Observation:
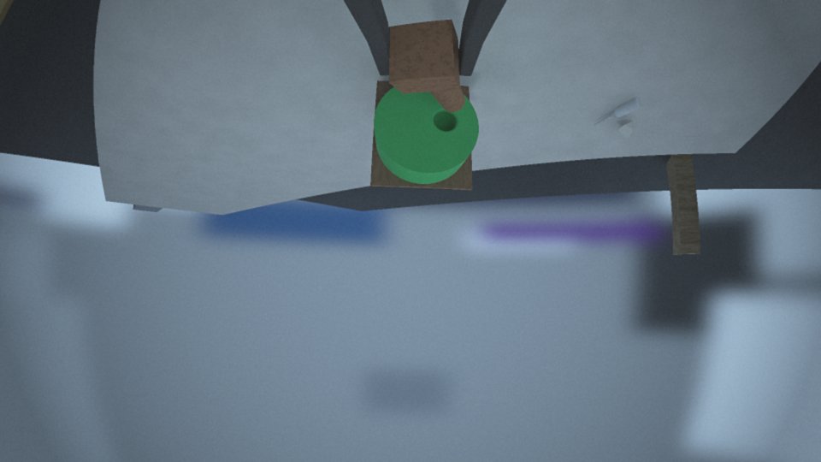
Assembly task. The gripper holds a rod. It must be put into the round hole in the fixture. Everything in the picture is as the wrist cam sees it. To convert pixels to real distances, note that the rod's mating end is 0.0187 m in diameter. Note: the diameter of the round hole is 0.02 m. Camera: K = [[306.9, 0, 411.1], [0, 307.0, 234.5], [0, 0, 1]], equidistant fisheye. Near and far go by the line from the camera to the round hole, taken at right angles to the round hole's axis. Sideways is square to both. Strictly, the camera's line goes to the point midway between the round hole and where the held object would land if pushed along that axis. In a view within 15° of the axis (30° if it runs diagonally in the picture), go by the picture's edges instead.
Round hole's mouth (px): (445,119)
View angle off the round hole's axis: 27 deg
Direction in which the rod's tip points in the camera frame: [0.27, -0.19, 0.94]
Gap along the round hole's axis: 33 mm
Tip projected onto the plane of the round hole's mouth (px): (445,118)
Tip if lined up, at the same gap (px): (452,101)

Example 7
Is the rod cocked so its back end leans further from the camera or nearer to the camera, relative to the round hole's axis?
Nearer

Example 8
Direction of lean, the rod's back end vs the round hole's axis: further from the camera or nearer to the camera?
Nearer

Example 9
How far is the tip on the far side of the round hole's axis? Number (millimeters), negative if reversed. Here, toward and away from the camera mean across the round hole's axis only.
1
